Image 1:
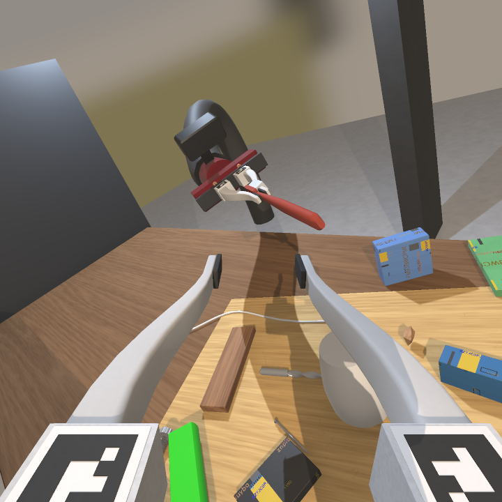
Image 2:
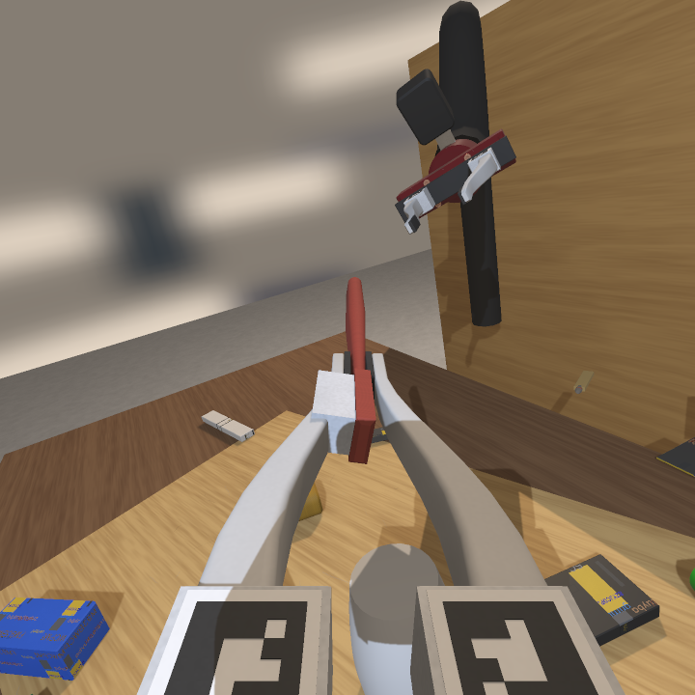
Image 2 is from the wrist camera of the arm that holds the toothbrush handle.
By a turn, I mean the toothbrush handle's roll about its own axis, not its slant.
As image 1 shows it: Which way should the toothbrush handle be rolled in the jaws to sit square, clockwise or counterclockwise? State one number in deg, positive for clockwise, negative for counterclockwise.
9

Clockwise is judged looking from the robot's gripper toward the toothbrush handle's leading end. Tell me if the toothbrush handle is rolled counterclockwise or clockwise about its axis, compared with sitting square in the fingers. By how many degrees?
clockwise, 9°

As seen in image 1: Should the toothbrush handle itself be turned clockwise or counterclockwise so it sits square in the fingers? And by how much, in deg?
clockwise, 9°

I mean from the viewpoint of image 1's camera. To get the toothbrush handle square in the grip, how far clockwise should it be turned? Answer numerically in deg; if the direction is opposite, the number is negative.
9

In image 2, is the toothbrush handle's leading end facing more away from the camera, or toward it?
away
